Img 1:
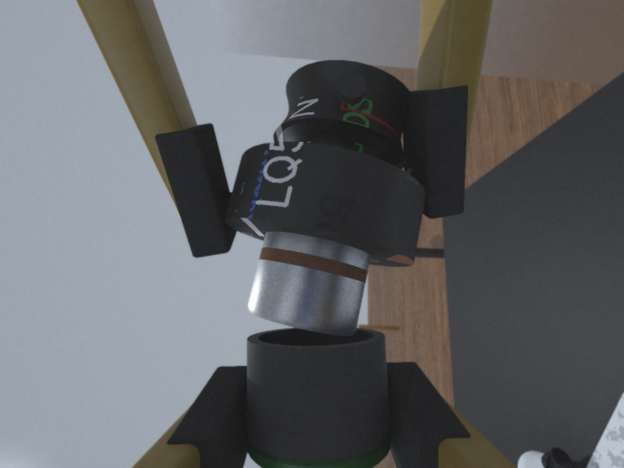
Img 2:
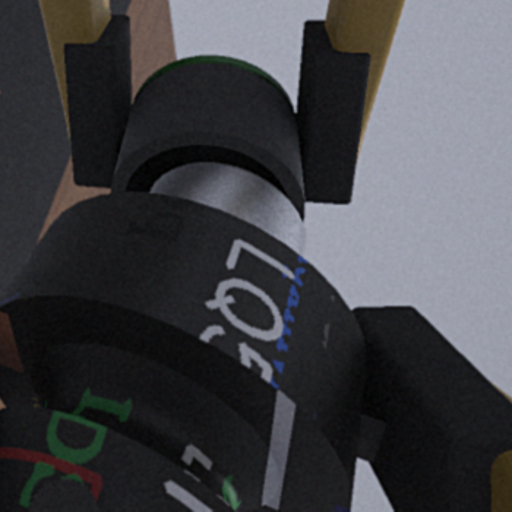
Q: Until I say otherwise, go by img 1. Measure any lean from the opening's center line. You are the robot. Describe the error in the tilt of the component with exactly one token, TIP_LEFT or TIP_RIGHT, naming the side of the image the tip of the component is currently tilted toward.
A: TIP_LEFT
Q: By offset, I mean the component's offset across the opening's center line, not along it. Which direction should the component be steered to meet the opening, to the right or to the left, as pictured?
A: It should be steered to the right.
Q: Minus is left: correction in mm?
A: 4.1 mm
